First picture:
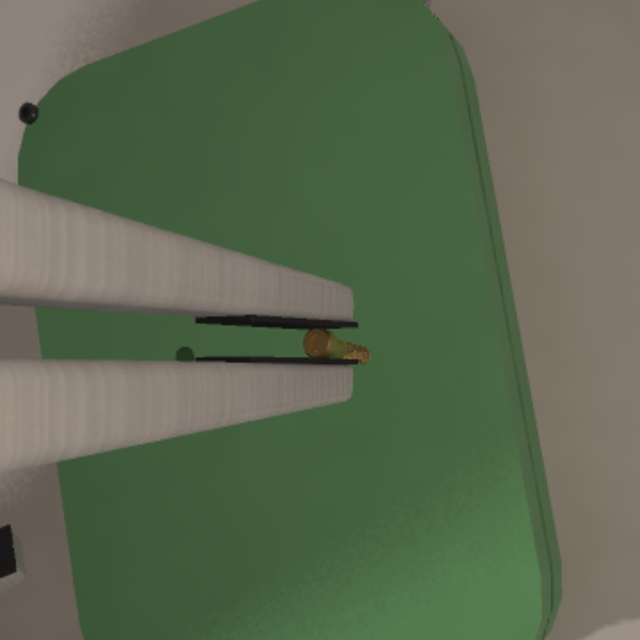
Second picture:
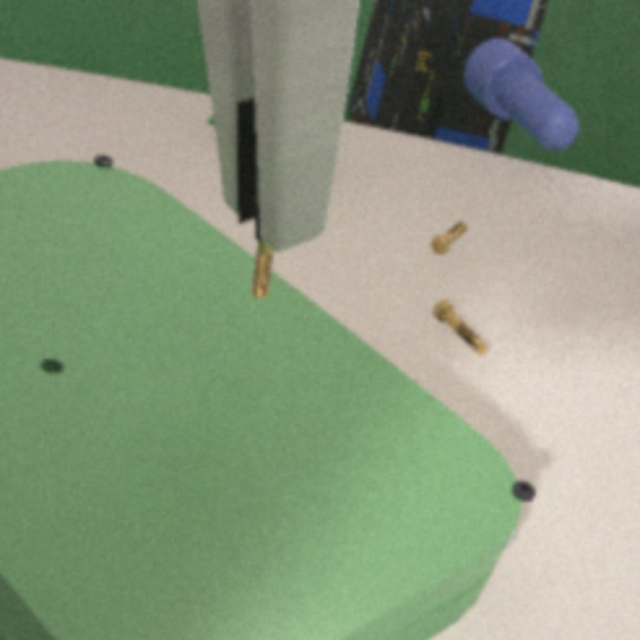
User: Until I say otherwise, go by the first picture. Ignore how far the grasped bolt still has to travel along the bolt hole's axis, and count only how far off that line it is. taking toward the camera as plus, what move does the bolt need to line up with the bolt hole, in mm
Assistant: -37.9 mm

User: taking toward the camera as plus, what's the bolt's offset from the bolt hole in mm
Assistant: +37.9 mm

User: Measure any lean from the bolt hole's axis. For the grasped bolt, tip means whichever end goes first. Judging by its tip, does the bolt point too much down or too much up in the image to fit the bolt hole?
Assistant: down

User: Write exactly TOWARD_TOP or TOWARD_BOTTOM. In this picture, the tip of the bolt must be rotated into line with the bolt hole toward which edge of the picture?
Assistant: TOWARD_TOP

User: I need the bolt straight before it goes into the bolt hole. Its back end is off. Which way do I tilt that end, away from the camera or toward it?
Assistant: Toward the camera.

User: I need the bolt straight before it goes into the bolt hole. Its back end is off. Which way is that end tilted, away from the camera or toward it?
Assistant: Away from the camera.

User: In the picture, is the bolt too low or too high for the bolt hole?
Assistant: It's too high in the picture.

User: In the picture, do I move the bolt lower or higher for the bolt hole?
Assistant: Move it lower in the picture.
